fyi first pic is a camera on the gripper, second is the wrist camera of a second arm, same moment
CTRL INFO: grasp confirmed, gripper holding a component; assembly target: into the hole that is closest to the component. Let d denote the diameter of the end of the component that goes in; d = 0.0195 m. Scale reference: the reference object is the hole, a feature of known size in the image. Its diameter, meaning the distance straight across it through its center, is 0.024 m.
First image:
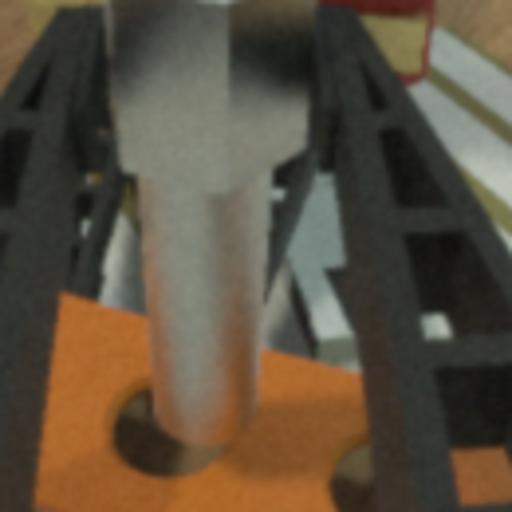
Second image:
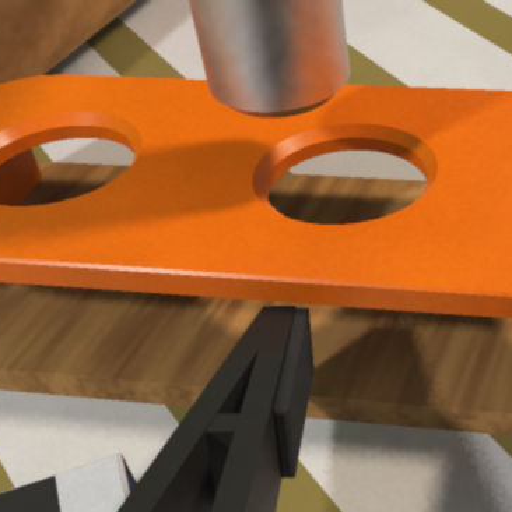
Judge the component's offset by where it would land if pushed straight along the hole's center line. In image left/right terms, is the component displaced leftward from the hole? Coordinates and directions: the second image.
Yes
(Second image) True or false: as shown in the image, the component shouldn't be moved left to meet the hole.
True
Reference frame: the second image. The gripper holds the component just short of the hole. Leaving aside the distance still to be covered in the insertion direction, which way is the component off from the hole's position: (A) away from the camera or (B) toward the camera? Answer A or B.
A
